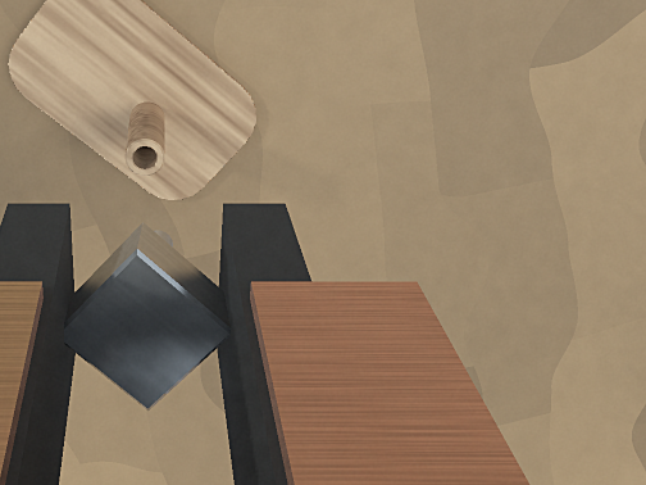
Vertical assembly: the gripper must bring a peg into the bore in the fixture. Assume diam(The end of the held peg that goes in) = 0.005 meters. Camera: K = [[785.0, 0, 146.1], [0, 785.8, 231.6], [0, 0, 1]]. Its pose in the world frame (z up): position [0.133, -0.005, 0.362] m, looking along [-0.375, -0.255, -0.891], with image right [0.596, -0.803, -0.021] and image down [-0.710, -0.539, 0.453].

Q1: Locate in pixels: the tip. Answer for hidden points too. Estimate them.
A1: (157, 243)
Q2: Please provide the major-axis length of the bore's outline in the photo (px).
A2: 24 px
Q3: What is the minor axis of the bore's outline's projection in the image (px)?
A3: 23 px
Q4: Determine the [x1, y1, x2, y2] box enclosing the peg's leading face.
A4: [143, 229, 172, 257]
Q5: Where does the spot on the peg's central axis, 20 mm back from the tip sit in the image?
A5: (149, 295)
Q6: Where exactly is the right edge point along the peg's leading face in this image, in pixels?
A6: (172, 244)
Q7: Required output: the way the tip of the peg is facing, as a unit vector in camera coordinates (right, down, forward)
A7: [0.08, -0.36, 0.93]
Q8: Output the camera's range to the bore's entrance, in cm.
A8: 16.9 cm
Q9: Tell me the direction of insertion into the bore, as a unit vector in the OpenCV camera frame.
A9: [0.02, -0.45, 0.89]
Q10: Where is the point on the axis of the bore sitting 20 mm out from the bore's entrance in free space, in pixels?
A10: (142, 196)
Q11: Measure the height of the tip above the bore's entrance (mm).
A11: 40.7 mm
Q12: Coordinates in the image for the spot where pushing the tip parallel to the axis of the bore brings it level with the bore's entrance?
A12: (159, 154)
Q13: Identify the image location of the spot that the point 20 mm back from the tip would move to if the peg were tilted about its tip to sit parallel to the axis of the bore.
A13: (156, 308)
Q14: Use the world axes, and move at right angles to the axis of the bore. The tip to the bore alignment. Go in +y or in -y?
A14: +y
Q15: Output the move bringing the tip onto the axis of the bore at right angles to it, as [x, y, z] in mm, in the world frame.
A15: [-2.6, 2.0, 0.0]
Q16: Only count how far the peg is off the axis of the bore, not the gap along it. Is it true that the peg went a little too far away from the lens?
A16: No
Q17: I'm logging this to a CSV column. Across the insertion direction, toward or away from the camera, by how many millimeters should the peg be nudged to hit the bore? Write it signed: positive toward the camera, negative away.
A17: -1.0
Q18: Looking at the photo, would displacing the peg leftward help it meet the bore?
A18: Yes
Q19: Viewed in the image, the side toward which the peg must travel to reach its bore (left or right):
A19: Left
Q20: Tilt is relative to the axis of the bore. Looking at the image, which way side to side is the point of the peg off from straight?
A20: Right
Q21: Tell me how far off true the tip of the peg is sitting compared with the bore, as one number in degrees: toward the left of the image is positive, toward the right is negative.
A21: -3°
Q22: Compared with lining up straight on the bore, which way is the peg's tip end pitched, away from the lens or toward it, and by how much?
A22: Away from the lens, 6°
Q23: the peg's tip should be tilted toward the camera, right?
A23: yes
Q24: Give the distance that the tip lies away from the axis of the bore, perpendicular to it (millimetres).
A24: 3.2 mm
